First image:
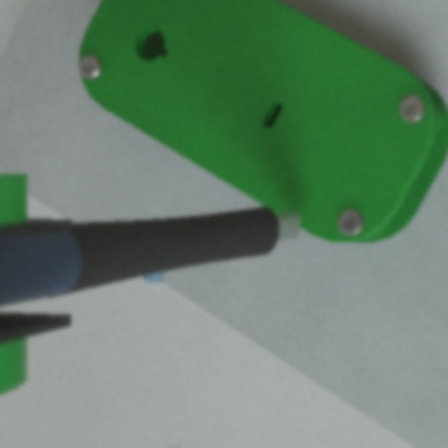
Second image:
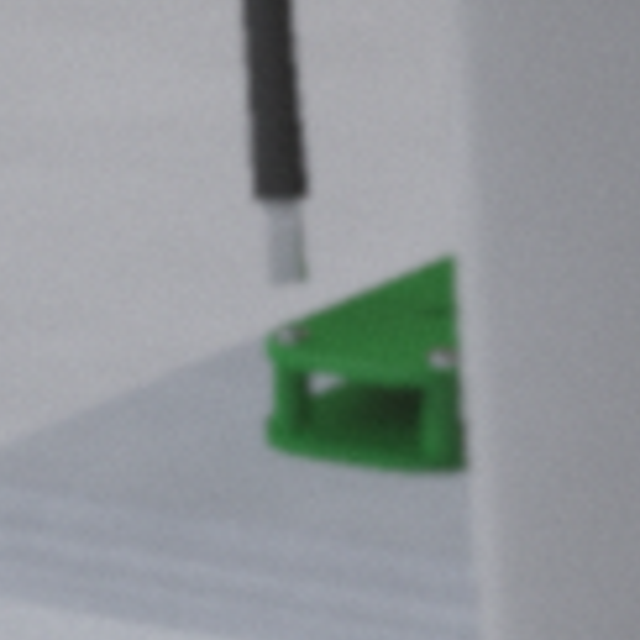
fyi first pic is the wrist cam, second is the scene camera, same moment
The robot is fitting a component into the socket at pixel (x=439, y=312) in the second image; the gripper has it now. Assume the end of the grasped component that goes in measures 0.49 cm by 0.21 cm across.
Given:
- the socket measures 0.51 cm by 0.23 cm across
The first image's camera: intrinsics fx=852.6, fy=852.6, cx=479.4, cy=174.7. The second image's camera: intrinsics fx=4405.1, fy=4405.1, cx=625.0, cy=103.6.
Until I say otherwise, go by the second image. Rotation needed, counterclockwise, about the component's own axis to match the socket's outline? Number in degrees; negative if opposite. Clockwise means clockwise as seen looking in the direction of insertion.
-23
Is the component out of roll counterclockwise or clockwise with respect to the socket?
Counterclockwise
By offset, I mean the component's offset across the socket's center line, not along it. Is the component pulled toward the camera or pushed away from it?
pulled
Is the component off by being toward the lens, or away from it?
Toward the lens, 7 mm.
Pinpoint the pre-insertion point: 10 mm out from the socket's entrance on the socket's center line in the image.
(440, 236)
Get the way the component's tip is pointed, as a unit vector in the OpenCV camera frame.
[0.06, 0.98, 0.21]
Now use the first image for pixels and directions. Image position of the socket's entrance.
(272, 114)
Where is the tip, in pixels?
(294, 226)
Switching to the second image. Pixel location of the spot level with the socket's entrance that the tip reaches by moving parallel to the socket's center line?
(287, 324)
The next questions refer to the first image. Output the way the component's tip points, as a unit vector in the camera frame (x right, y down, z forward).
[0.21, 0.00, 0.98]
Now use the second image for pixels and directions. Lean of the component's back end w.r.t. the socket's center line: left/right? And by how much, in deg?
Left, 4°
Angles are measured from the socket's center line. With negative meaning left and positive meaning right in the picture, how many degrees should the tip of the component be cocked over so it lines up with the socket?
-4°
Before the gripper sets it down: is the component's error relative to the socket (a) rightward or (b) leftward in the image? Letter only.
b
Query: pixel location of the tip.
(287, 282)
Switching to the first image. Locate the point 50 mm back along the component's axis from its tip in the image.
(96, 254)
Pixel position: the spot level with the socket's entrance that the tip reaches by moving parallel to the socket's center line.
(308, 227)
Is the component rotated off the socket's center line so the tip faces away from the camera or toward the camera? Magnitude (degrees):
Away, 1°
